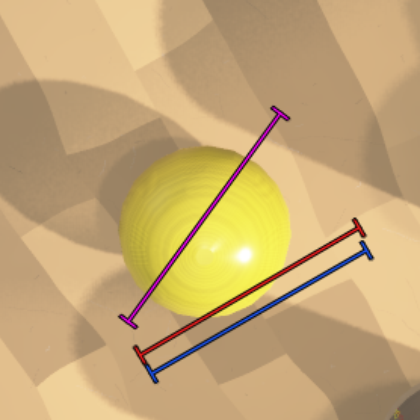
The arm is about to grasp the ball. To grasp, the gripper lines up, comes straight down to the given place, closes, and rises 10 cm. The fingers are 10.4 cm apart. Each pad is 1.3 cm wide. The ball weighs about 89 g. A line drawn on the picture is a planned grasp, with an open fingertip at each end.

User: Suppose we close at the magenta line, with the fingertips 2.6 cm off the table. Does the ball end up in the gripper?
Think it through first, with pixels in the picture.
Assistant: Open fingertips: (128, 321) and (280, 113)
Way in: clear.
The fingers overlap it by 4.0 cm from their tips.
Width at the pads: 6.5 cm
Once gripped, the pads press on it head-on.
Weight: about 89 g
Center of mass: (204, 232), 0.3 cm horizontally from the middle of where it's gripped
The pads can hold that.
Answer: Yes
